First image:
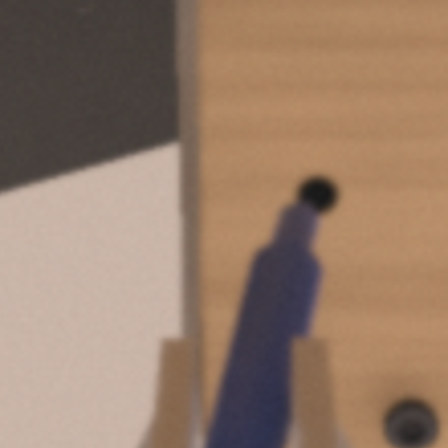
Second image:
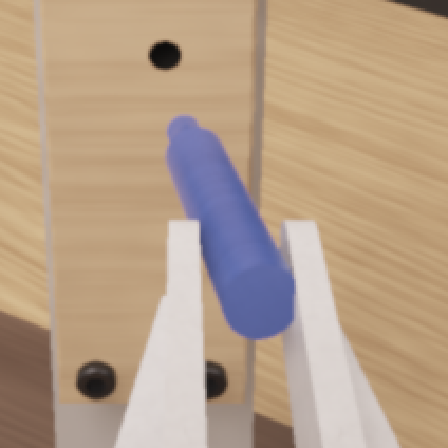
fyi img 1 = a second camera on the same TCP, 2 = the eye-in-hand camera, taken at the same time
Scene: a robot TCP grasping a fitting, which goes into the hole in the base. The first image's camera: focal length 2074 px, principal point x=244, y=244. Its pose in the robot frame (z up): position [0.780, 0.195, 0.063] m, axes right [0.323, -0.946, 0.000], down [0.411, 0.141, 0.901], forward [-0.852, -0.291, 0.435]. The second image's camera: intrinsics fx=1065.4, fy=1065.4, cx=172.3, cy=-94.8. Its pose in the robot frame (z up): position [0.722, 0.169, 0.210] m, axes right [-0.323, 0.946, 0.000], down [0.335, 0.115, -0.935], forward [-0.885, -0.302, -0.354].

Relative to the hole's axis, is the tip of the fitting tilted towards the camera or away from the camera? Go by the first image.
Towards
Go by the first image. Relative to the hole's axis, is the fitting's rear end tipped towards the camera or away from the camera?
Away
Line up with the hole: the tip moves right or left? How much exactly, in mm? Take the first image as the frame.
Right, 2 mm
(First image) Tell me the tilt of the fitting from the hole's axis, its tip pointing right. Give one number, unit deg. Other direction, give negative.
10
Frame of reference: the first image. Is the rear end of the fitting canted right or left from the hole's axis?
Left
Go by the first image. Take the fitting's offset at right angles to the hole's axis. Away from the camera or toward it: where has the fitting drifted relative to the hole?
Toward it
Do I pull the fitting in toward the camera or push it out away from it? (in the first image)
Push it out away from the camera, 3 mm.
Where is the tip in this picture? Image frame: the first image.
x=299, y=215
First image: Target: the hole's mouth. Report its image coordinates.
x=317, y=195
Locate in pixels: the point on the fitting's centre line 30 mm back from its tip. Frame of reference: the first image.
x=246, y=439
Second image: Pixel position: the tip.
x=182, y=128
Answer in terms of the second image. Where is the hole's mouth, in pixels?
x=165, y=55
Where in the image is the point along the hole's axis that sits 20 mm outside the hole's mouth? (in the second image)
x=163, y=146
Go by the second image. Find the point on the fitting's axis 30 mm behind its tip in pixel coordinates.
x=239, y=253
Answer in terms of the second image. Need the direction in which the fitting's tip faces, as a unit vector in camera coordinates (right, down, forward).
[-0.16, -0.16, 0.97]
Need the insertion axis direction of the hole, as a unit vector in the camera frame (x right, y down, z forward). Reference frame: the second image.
[0.00, -0.35, 0.94]
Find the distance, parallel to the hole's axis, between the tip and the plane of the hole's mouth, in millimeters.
11 mm
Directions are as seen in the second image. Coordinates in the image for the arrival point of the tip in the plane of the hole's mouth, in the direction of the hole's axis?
x=181, y=78
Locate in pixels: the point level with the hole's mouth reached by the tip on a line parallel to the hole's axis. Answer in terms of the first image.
x=296, y=164
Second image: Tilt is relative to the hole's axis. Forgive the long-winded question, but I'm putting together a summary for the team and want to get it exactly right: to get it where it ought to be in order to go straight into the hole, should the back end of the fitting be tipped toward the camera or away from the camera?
Away
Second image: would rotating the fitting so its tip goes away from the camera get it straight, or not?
no
